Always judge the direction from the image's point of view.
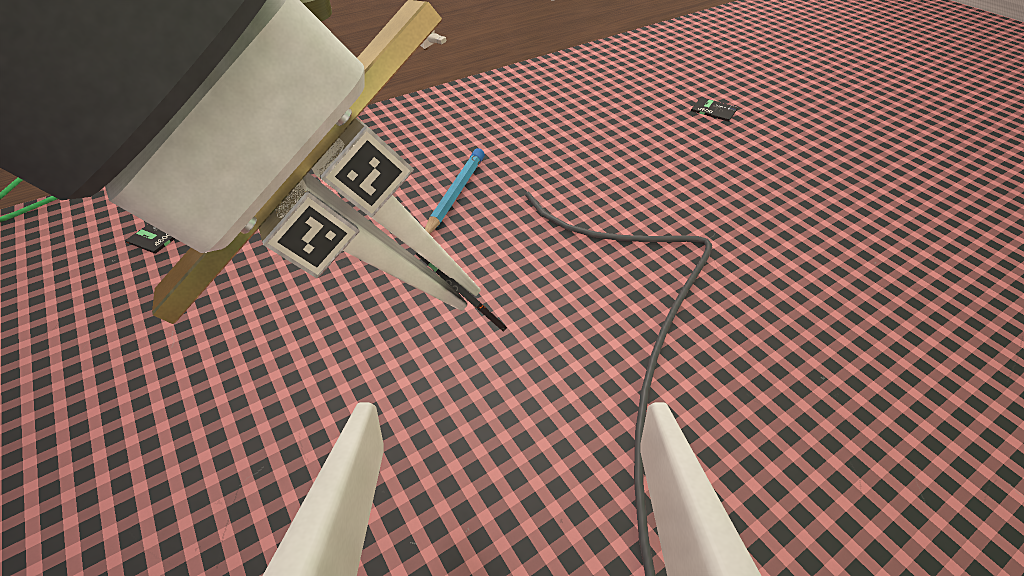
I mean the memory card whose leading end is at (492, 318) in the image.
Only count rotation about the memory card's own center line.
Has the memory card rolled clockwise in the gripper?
Yes
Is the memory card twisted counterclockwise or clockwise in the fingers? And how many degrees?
Clockwise, 5°
